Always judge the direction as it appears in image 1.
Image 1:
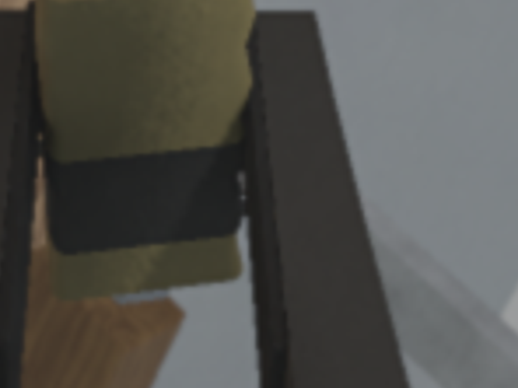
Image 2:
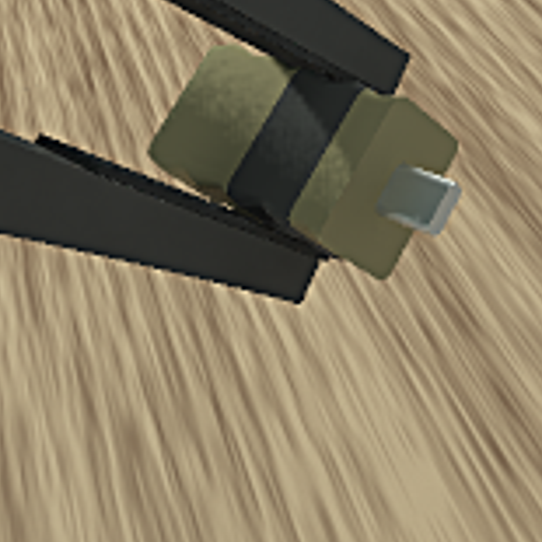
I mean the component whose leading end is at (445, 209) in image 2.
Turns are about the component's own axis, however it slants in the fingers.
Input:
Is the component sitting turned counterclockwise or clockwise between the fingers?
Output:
Counterclockwise
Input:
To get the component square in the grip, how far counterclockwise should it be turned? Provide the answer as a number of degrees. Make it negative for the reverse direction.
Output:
-8.0
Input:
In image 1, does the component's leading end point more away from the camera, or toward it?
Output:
Away
